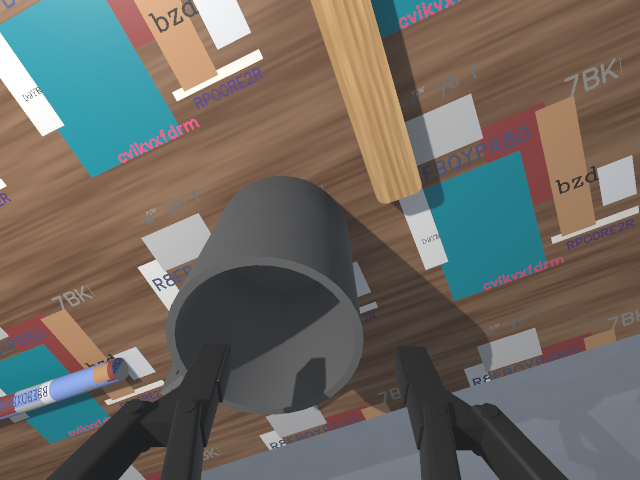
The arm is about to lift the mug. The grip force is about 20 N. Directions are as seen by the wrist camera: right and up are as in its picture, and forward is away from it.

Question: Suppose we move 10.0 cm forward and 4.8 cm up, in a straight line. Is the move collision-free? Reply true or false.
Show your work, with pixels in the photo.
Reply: Path of the gripper's tip: (313, 355) to (315, 230)
Height above the table: 11.3 cm to 0.2 cm
After 4.2 cm, a finger hits the mug at (176, 317).
Answer: false

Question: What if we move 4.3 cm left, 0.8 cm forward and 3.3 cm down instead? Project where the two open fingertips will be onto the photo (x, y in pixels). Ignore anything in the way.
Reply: (121, 437) and (278, 439)

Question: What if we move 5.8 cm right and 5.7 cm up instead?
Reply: (393, 195) and (556, 198)

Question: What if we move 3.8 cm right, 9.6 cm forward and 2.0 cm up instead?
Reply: (330, 276) and (429, 277)

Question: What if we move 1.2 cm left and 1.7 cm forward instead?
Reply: (211, 343) and (358, 345)

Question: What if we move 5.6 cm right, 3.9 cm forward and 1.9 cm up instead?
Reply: (373, 289) and (503, 291)

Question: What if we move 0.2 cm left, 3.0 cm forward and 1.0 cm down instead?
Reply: (240, 358) and (377, 360)

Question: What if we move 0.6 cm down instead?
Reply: (231, 371) and (395, 373)
